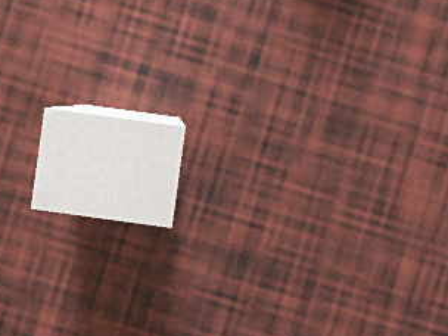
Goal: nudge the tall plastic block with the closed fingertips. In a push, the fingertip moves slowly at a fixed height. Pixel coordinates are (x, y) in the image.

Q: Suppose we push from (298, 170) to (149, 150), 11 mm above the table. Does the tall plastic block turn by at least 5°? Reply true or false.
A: false

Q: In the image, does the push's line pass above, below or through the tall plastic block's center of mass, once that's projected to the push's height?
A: Through it

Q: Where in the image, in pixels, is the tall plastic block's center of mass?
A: (120, 153)

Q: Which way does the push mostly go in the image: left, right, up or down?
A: left
